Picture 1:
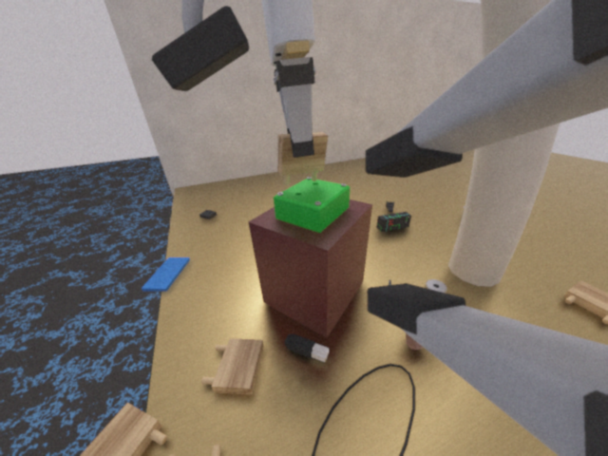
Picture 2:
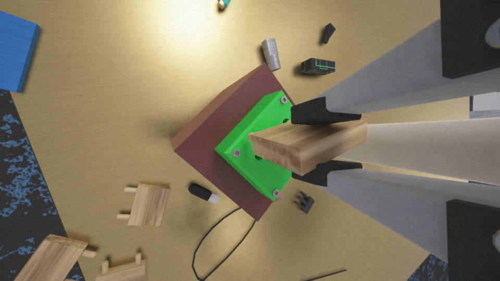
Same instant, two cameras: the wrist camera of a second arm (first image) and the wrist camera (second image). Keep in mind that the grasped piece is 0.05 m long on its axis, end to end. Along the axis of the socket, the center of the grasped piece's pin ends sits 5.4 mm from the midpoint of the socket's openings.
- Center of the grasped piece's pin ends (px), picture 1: [300, 182]
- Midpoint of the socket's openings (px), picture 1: [307, 188]
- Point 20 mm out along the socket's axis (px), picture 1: [306, 170]
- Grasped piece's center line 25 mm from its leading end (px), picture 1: [301, 159]
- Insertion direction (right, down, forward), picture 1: [0.03, 0.85, 0.52]
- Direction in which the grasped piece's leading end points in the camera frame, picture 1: [-0.08, 0.80, 0.60]
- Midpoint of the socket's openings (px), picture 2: [273, 138]
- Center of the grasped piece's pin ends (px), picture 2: [270, 130]
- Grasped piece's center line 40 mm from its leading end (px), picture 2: [320, 140]
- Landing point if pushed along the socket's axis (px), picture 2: [266, 129]
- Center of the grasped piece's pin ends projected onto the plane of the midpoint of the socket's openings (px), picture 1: [300, 187]
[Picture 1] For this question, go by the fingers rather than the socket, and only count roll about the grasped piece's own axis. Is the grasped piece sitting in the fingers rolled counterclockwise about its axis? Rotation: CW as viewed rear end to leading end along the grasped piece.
Yes
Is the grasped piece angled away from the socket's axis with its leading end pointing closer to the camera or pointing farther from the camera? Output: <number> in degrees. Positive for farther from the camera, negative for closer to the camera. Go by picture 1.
+6
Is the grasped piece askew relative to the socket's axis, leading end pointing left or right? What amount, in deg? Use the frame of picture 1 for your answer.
Left, 6°
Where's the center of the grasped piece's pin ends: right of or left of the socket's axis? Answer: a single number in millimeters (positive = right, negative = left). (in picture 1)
-7.0
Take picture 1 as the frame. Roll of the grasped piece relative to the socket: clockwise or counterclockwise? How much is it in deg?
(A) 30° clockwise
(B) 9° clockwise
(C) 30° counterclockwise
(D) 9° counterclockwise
A
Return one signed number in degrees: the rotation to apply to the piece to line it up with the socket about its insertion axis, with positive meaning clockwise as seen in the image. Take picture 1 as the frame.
-30
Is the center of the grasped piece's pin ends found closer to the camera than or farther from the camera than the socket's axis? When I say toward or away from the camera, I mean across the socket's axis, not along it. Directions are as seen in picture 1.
Farther
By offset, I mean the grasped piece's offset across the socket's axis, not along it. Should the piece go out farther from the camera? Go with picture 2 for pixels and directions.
Yes
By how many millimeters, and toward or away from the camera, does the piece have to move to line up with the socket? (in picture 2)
6.4 mm away from the camera.
